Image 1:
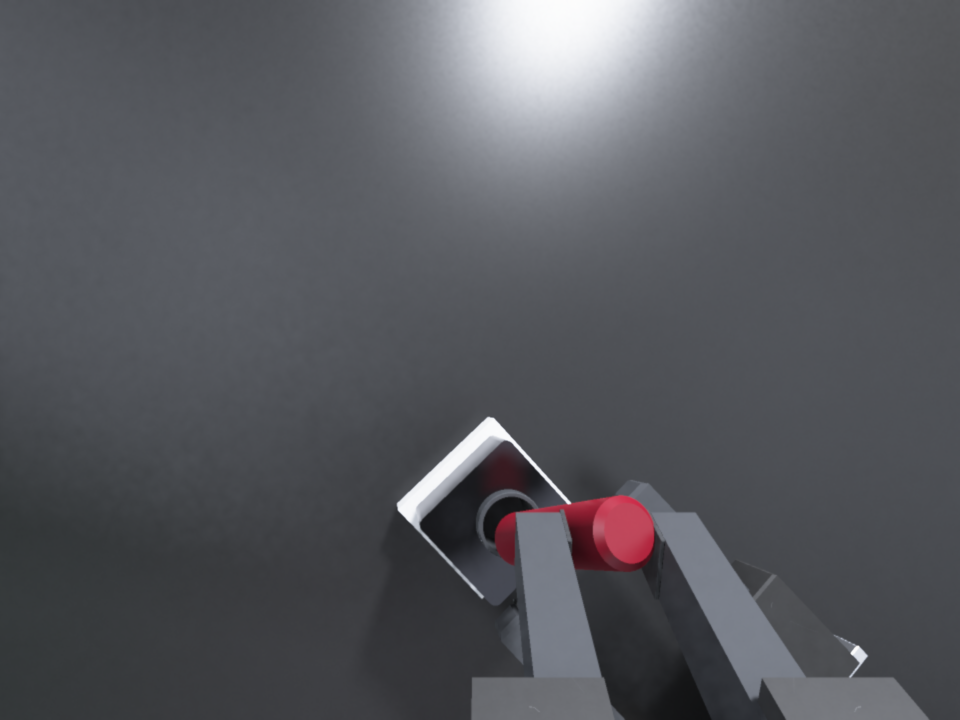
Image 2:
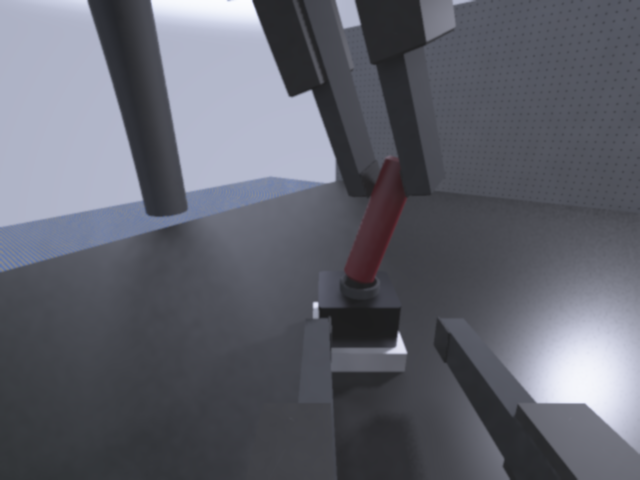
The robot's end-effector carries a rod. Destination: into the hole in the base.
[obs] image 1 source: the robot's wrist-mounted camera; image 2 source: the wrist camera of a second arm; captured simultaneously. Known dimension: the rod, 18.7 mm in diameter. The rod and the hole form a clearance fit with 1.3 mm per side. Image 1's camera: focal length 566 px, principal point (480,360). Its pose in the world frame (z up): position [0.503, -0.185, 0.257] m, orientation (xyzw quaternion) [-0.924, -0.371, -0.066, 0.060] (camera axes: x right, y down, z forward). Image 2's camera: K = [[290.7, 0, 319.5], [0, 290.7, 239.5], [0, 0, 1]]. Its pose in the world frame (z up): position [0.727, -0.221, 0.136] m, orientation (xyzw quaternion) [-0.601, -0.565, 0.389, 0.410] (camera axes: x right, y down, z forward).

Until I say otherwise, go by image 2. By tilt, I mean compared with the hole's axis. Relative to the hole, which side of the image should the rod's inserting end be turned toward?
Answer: Right
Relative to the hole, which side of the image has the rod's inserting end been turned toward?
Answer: Left
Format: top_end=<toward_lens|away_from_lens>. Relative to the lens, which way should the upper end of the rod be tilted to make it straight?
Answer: top_end=toward_lens
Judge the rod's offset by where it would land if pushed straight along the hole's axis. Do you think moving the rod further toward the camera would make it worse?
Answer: Yes
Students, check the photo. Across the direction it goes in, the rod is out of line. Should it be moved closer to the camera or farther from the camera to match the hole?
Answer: Farther
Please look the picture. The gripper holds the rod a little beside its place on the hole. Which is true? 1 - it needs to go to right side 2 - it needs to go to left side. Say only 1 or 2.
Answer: 1
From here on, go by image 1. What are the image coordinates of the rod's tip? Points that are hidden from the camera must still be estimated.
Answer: (516,539)
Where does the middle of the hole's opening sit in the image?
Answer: (510,525)
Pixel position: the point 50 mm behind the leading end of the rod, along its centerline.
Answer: (586,535)
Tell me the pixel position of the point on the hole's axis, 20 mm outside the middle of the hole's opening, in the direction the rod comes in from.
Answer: (524,538)
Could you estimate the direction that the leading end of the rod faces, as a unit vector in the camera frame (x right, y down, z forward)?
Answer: [-0.34, 0.30, 0.89]
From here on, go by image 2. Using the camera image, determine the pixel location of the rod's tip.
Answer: (357,277)
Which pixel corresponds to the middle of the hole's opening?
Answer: (359,280)
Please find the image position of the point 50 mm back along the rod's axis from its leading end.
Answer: (388,198)
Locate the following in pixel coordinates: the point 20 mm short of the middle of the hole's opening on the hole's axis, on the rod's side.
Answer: (361,250)
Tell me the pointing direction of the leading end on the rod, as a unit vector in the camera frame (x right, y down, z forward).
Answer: [-0.30, 0.91, 0.29]
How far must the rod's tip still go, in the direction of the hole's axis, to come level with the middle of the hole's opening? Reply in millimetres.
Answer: 4.1 mm
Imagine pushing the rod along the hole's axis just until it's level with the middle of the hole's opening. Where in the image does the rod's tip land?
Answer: (357,283)
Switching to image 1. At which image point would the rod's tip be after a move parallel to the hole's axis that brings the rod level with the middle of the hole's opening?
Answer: (514,536)
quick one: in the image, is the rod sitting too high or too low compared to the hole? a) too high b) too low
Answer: b
